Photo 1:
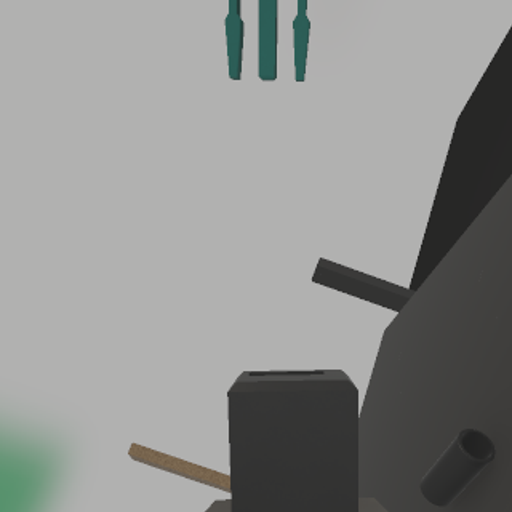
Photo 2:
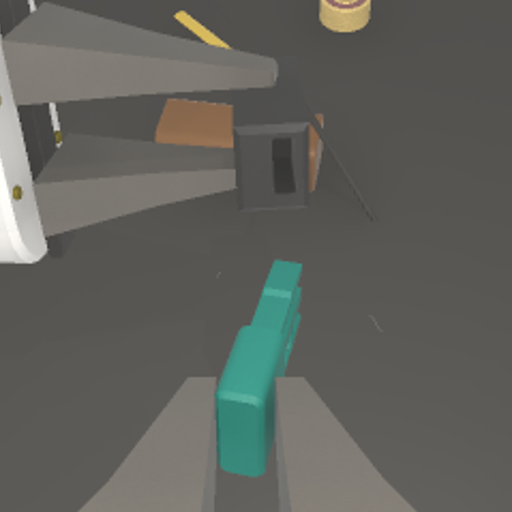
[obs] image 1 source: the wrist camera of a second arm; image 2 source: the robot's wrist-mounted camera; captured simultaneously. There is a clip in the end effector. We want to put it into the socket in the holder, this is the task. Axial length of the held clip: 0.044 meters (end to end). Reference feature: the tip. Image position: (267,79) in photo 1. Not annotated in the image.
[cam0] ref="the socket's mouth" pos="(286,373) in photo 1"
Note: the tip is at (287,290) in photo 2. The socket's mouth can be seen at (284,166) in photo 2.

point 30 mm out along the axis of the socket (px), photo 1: (283,247)
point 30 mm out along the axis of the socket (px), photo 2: (290,217)
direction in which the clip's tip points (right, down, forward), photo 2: [0.26, -0.57, 0.77]
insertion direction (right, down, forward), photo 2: [0.01, -0.54, 0.84]
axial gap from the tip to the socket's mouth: 66.5 mm
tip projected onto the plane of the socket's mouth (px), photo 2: (274,158)
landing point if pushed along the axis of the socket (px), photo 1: (274,375)
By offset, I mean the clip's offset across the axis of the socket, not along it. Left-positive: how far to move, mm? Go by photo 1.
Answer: -3.0 mm
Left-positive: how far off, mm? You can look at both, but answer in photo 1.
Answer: 3.0 mm
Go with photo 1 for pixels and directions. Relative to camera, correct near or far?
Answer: Far
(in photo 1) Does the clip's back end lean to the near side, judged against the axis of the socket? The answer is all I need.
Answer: yes
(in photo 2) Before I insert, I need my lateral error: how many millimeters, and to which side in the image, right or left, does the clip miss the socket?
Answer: 2.8 mm, left
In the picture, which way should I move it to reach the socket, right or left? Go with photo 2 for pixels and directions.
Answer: right
